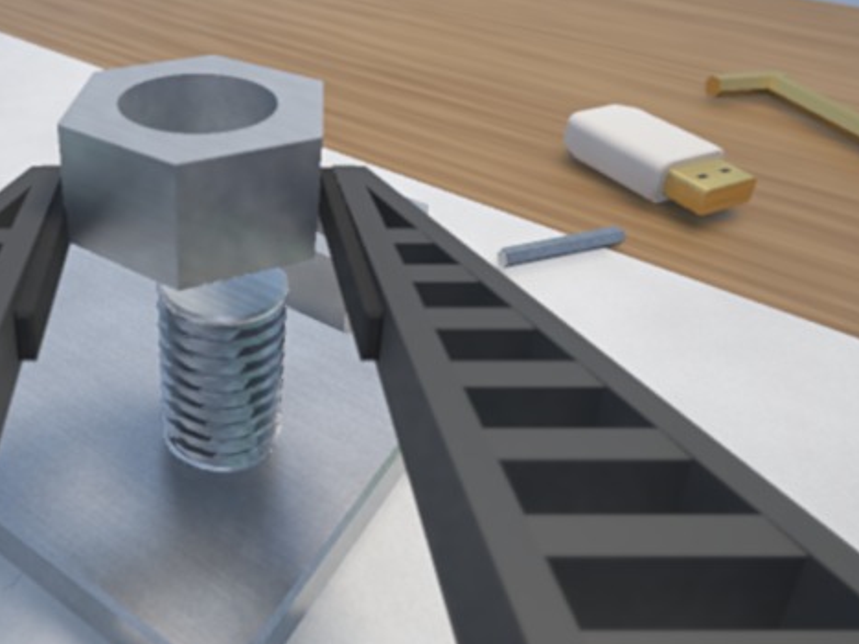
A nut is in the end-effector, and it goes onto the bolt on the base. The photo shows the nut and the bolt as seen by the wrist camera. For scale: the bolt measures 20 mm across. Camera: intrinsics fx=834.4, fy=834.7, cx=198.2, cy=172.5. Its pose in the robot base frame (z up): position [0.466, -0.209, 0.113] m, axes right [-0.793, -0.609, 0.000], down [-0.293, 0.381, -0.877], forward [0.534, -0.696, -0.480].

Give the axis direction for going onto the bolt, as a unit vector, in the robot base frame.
[0.00, 0.00, -1.00]
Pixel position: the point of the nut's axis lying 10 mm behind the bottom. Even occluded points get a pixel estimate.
(197, 150)
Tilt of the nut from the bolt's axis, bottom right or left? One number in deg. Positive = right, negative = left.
0.3
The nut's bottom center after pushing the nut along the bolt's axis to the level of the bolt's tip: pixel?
(198, 287)
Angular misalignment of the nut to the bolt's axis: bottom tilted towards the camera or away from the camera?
Towards
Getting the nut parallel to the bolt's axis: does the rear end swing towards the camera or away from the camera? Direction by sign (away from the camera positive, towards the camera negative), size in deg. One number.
-1.8
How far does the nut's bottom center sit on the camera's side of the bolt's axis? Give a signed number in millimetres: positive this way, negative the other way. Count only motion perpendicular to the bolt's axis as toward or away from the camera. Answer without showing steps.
2.3
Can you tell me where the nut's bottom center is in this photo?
(198, 215)
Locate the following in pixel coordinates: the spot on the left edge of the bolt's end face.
(161, 277)
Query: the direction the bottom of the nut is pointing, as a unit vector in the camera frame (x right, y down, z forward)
[0.00, 0.89, 0.45]
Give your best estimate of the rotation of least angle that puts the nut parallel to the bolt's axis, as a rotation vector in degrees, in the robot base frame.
[-1, -1, 0]
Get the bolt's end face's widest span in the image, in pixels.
123
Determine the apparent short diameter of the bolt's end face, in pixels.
72
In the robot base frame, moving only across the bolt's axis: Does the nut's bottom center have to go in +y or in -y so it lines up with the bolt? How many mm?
4.0 mm -y
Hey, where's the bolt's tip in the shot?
(222, 278)
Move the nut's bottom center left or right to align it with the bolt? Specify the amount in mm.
3.6 mm right
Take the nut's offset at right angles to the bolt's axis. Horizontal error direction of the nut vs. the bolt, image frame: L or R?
L
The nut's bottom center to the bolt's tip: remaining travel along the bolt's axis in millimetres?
12.2 mm
